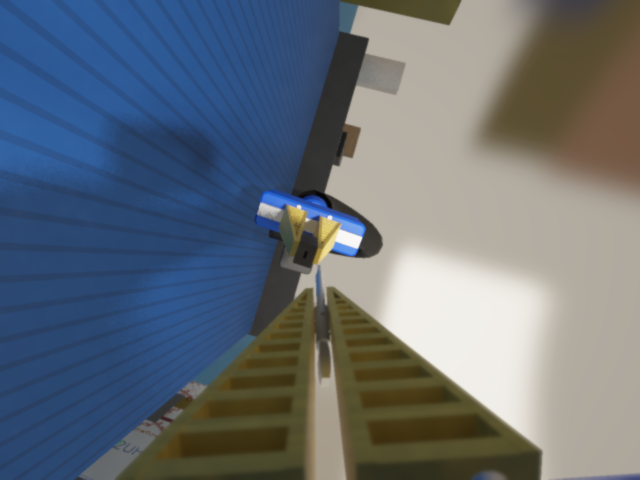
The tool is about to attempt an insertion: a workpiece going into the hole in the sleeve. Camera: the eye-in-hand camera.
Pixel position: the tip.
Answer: [318, 268]

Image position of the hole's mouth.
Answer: [305, 254]

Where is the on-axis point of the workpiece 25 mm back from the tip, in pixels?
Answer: [320, 292]

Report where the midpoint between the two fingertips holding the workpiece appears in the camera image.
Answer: [320, 298]

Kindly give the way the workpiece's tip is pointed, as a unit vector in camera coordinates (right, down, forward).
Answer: [-0.03, -0.41, 0.91]

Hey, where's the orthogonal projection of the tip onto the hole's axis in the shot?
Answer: [303, 265]

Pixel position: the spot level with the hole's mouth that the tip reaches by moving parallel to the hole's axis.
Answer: [318, 257]

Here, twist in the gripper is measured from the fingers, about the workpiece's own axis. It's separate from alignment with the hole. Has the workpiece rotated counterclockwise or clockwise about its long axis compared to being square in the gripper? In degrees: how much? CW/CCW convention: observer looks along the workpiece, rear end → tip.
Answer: Hard to tell from this view: probably between 14° clockwise and 22° counterclockwise. I'd look again from closer, or from another side.

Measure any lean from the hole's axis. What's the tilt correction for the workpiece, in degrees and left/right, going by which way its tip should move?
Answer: 2° right

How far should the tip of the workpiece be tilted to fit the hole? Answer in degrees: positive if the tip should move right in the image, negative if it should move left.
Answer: +2°

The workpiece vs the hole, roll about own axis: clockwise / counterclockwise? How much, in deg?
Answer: Can't tell exactly from this view: somewhere between 2° counterclockwise and 37° counterclockwise. I'd look again from closer, or from another side.

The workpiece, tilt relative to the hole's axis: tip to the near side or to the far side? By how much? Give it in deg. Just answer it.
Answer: 11° to the near side
